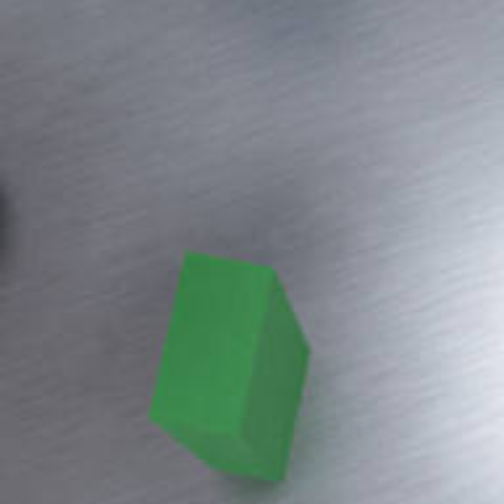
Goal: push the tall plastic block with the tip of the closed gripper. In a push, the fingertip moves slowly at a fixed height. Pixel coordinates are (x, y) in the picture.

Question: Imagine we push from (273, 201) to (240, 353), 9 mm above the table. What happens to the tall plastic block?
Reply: It slides, and turns counterclockwise by about 30° (seen from above).
